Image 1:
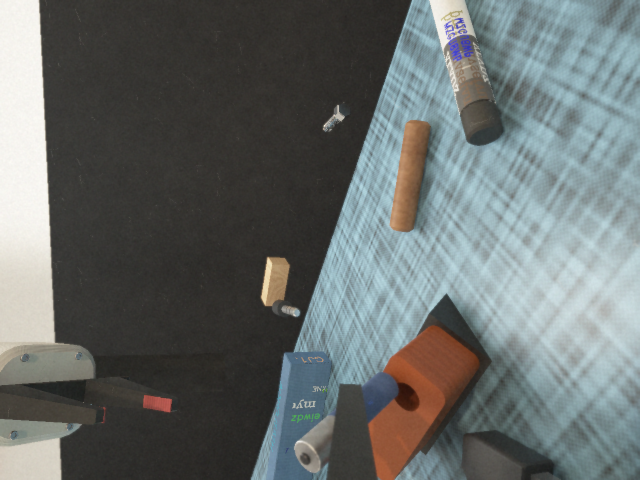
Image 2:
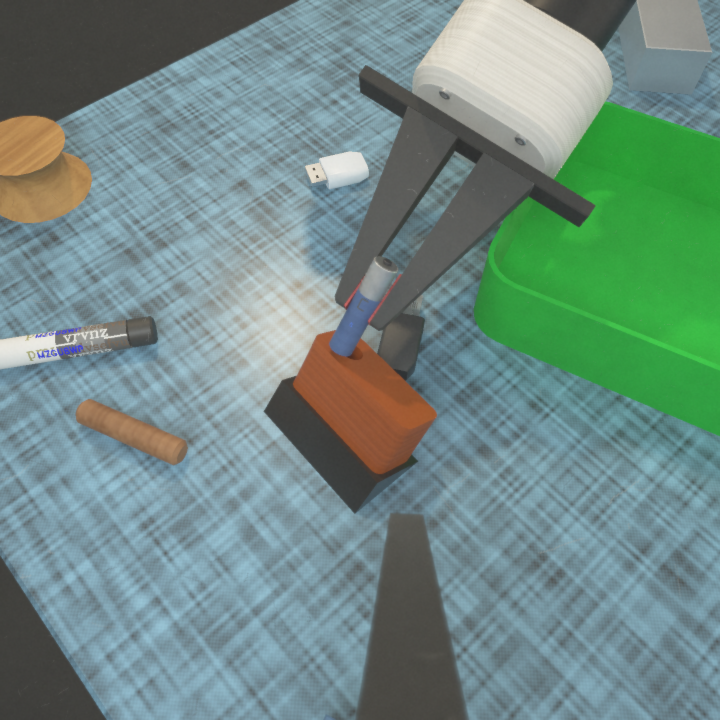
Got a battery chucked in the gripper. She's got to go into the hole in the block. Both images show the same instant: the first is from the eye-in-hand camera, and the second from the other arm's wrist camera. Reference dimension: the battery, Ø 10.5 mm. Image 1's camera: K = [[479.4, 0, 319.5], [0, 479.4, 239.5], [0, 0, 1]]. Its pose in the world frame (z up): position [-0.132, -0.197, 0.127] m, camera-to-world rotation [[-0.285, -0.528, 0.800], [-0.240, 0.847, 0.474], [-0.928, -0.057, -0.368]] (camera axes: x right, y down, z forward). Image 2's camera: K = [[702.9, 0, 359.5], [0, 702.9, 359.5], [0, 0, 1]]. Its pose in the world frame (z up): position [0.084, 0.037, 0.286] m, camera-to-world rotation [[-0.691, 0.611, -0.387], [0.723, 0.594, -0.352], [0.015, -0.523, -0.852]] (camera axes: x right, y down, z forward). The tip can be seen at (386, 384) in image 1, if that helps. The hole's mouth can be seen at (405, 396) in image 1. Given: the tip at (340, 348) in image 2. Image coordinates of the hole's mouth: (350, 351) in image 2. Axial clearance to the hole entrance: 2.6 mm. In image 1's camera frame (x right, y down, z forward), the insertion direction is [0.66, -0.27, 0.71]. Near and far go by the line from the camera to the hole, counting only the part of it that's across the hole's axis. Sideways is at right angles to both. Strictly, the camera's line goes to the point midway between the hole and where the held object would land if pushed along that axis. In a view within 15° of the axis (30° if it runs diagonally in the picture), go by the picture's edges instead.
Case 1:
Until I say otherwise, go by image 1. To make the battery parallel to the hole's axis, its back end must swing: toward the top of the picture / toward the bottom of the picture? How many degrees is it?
Up, 1°

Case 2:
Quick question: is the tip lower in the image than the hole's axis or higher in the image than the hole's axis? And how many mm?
Higher, 7.5 mm

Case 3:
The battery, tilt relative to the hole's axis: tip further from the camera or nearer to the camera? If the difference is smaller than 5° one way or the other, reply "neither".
neither

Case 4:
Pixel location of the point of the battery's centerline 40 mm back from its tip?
(315, 449)

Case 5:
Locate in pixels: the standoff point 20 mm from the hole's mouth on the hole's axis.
(373, 426)

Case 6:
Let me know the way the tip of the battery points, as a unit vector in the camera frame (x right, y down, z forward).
[0.64, -0.28, 0.71]

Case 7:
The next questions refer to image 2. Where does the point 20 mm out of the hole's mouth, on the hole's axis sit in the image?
(370, 315)

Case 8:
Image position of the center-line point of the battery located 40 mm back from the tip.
(382, 271)

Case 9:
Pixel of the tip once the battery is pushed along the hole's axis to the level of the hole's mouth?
(337, 353)

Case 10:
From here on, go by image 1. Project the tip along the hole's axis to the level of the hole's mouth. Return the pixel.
(390, 381)
